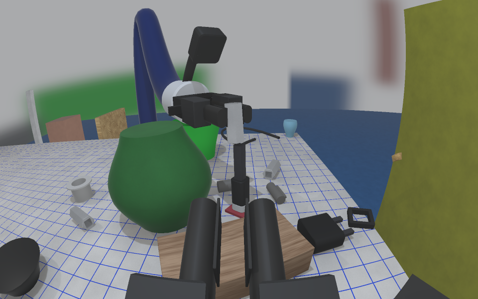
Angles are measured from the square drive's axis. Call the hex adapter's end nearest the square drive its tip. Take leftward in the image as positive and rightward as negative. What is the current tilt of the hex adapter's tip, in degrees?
-2°

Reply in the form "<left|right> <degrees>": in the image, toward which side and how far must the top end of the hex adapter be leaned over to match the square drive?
right 2

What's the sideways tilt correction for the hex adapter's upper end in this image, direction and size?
Right, 2°

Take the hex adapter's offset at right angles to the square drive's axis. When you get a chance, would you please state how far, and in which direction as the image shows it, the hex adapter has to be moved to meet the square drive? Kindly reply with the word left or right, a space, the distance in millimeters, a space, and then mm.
right 4 mm

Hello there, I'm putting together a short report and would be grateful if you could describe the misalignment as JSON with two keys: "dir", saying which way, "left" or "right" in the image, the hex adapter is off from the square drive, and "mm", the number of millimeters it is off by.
{"dir": "left", "mm": 4}
